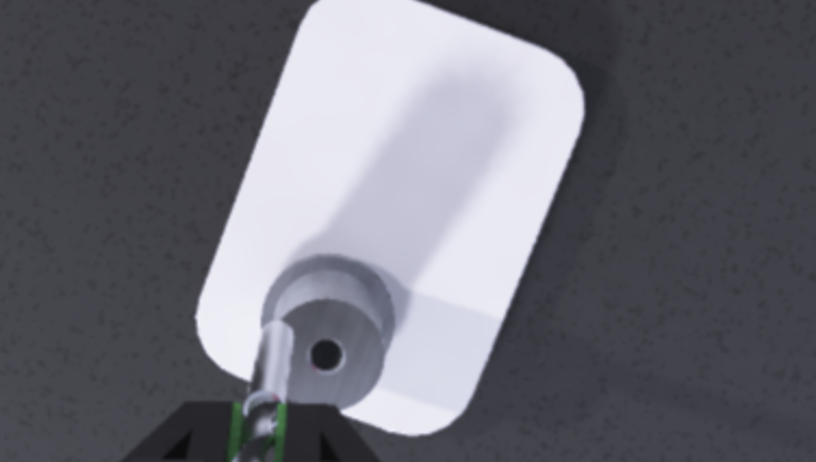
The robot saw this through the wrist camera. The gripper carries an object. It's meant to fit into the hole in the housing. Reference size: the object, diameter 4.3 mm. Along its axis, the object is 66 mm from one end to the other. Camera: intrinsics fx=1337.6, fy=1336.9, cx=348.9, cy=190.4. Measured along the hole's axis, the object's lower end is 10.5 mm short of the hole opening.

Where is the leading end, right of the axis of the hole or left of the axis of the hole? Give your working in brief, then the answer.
Leading end at (277, 336), hole at (326, 356)
Gap along the axis ≈ 10.5 mm
Pushed straight in, it lands at (280, 315)
Its miss has a component of 49.5 px left
Scale that way ≈ 7.34 px/mm
Offset = 49.5 / 7.34 = 6.7 mm
Final answer: Left

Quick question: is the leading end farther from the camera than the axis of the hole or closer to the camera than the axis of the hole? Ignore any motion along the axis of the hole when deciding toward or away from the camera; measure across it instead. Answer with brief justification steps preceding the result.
Leading end at (277, 336), hole at (326, 356)
Gap along the axis ≈ 10.5 mm
Pushed straight in, it lands at (280, 315)
Its miss has a component of 35.8 px closer to the camera
Scale that way ≈ 7.11 px/mm
Offset = 35.8 / 7.11 = 5.0 mm
Final answer: Closer
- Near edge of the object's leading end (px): (278, 323)
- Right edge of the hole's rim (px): (342, 357)
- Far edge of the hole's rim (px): (324, 371)
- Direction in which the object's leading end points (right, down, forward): [-0.01, -0.16, 0.99]
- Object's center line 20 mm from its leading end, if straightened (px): (268, 383)
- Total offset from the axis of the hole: 8.4 mm
